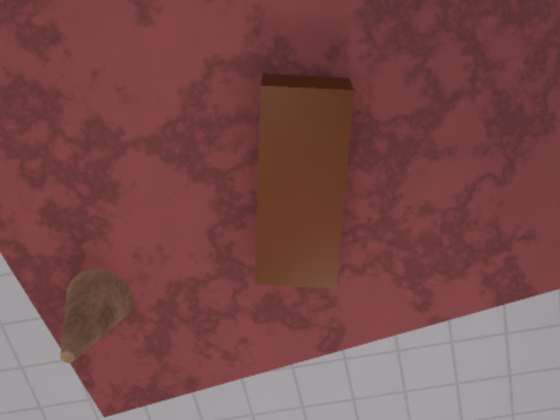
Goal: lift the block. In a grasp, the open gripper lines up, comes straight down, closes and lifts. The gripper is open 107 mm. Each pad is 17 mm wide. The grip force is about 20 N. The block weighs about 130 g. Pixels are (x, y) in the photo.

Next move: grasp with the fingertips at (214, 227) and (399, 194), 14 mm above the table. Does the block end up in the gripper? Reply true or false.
true
